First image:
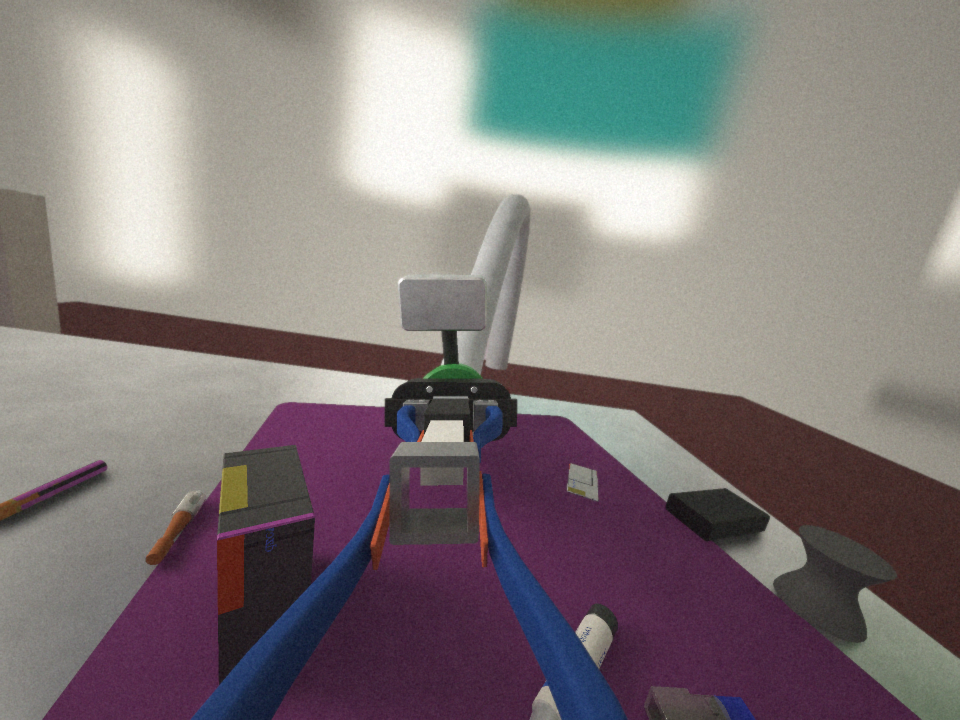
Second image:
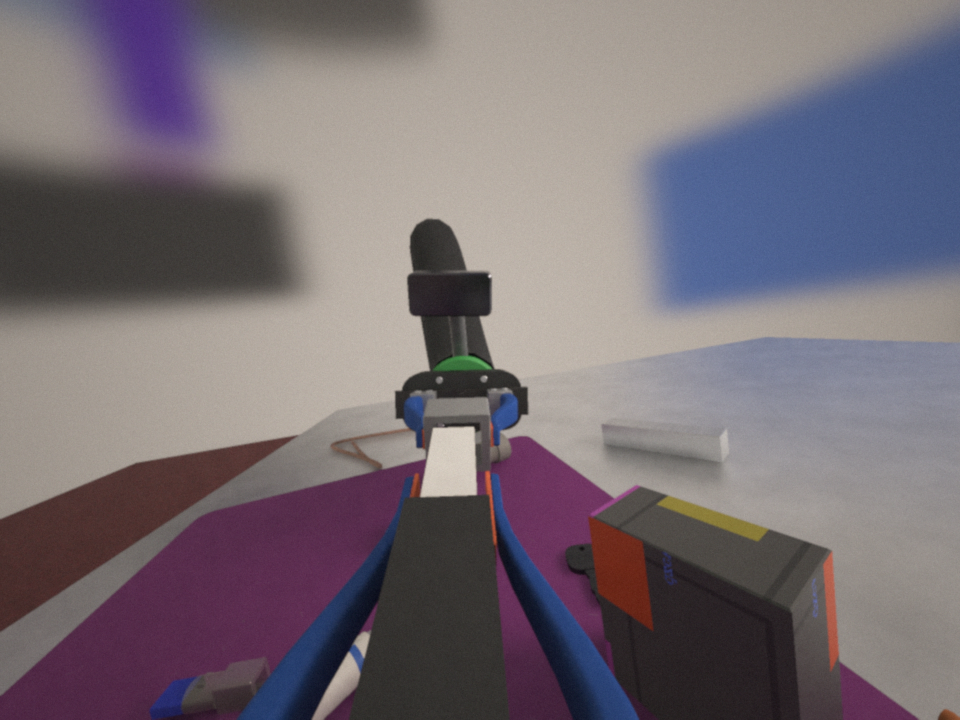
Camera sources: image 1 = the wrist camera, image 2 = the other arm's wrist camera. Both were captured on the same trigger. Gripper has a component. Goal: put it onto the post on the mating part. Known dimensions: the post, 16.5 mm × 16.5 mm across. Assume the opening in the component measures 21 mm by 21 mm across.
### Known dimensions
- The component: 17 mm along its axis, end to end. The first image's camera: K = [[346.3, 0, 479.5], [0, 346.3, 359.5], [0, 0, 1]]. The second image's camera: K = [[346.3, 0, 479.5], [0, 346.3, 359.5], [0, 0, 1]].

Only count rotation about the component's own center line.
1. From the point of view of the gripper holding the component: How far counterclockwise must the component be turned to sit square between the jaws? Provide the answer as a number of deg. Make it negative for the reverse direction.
0.0
